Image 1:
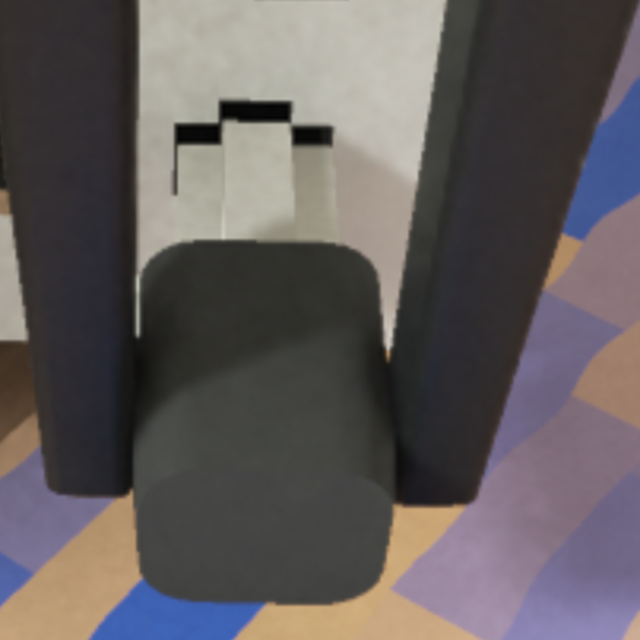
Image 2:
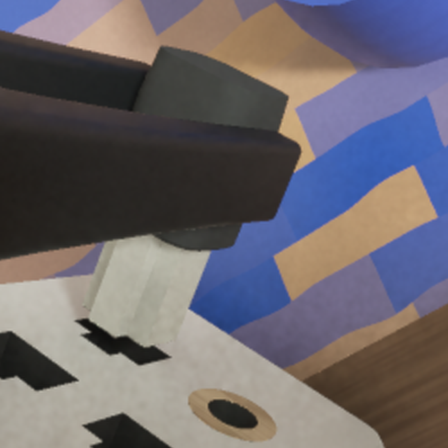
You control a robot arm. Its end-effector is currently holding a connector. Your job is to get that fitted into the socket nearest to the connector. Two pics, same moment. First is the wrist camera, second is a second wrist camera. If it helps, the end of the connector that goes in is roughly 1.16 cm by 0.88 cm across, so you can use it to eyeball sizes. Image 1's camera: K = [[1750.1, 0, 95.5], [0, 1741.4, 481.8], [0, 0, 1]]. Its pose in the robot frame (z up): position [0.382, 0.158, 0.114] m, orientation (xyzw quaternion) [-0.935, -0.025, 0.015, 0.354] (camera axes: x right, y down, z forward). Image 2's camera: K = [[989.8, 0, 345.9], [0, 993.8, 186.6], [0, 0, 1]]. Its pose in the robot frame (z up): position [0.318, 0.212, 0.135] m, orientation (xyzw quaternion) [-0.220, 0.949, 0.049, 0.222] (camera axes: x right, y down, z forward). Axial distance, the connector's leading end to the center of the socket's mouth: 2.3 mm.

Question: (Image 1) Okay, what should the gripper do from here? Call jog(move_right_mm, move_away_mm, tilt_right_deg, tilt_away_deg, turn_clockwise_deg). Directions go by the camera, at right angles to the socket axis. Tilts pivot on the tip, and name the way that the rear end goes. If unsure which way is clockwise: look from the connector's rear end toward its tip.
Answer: jog(0.0, 0.2, 0, 0, 0)
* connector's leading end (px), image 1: [252, 178]
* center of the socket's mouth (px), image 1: [251, 161]
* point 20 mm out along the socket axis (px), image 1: [255, 337]
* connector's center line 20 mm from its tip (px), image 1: [257, 358]
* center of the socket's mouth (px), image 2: [123, 339]
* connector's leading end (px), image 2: [128, 324]
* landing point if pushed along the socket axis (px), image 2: [122, 339]
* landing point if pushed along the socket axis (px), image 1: [251, 159]
